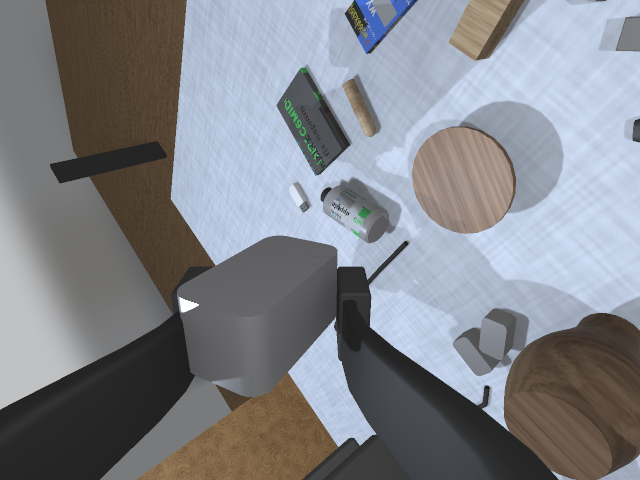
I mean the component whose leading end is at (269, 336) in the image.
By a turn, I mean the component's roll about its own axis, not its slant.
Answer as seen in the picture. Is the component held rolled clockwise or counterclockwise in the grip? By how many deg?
Clockwise, 28 deg
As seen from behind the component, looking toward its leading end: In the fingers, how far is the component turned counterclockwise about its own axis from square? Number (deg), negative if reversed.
-28
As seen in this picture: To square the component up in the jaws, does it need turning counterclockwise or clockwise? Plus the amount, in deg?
Counterclockwise, 28 deg
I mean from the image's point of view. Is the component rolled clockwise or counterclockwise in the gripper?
Clockwise
